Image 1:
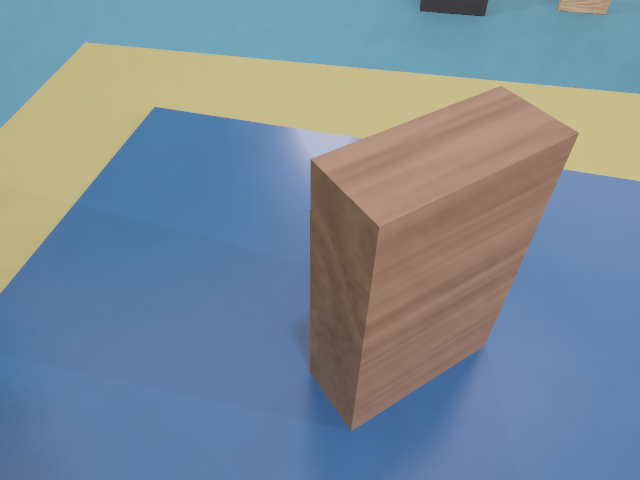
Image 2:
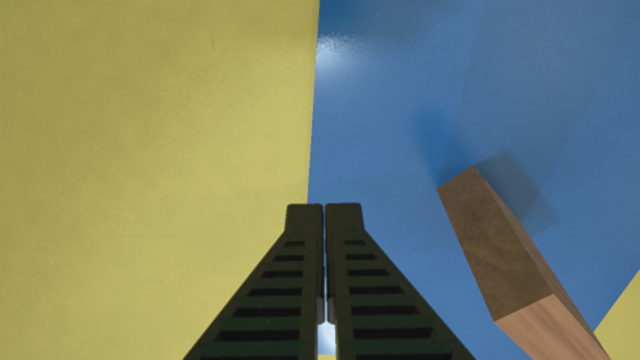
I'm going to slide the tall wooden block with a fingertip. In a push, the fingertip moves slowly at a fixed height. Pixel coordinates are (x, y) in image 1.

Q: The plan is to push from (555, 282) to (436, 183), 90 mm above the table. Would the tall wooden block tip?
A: Yes
